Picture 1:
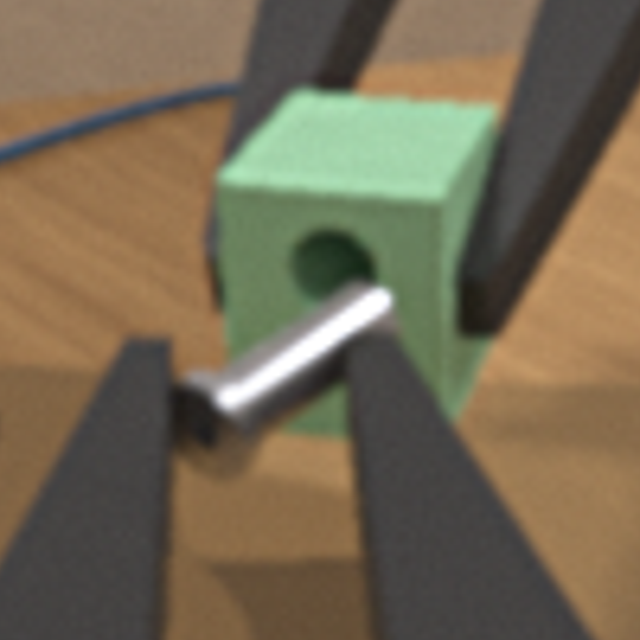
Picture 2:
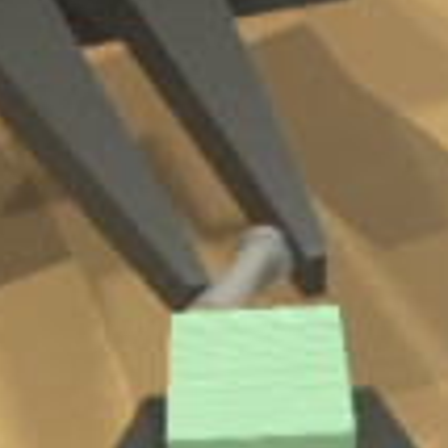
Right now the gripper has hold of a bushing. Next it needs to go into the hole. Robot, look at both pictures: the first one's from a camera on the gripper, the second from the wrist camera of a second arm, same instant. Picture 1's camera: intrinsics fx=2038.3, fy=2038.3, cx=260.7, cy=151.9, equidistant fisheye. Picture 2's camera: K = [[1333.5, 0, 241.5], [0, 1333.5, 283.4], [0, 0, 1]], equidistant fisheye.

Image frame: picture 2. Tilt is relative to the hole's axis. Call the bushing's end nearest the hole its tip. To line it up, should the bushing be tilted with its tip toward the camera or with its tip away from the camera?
Tilt it 4.8° with its tip away from the camera.
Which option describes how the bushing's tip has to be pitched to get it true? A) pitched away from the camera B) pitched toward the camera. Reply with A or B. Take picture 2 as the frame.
A
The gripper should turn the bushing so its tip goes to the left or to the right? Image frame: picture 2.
So the tip goes to the right.
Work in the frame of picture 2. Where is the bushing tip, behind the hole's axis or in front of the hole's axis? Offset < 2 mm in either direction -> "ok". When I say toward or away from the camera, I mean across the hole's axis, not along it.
ok
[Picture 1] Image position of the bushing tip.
[369, 319]
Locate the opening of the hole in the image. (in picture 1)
[333, 272]
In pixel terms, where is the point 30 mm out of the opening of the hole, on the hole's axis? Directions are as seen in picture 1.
[231, 418]
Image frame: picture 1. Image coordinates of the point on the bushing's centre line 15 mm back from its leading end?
[259, 394]
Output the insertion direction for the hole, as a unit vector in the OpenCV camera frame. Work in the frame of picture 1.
[0.31, -0.35, 0.89]
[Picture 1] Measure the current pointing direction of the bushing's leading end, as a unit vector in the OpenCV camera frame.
[0.66, -0.37, 0.66]
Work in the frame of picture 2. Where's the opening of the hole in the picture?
[254, 360]
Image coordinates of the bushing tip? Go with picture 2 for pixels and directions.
[209, 322]
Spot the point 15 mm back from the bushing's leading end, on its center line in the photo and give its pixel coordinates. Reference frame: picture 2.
[250, 274]
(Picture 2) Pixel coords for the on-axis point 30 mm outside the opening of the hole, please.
[248, 241]
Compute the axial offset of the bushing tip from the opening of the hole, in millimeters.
9 mm
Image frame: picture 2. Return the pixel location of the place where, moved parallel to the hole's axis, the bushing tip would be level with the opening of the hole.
[209, 362]
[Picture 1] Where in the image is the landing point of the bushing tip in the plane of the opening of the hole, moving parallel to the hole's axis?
[394, 278]
